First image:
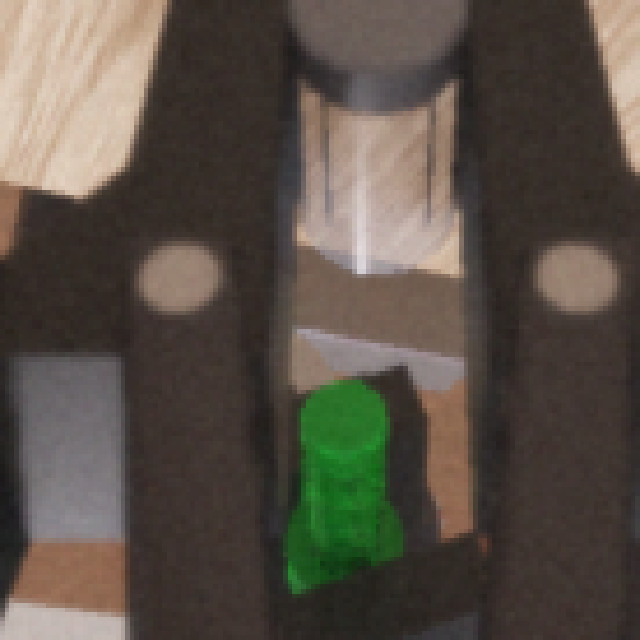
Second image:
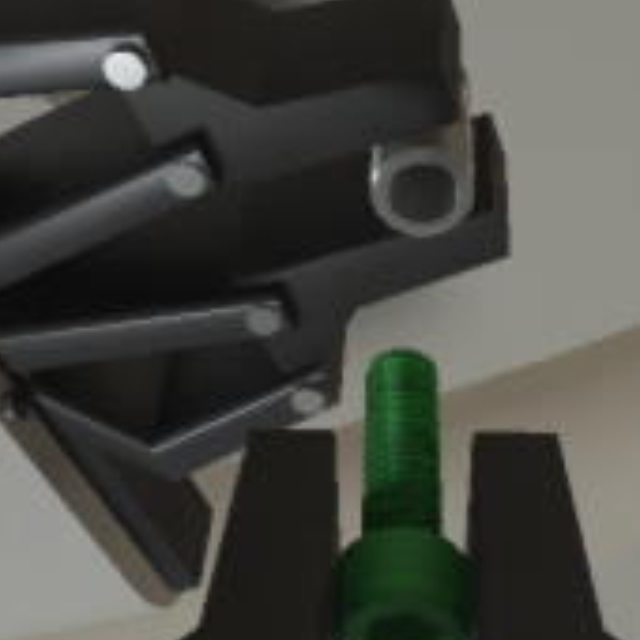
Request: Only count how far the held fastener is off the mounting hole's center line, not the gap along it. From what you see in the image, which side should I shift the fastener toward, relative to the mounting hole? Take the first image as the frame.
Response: The right
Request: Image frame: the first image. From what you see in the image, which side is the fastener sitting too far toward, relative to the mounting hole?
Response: The left
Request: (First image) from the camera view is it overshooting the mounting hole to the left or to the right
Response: to the left
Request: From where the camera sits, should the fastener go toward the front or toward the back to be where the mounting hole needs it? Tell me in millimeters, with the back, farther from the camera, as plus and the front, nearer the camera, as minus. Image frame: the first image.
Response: +3.5 mm
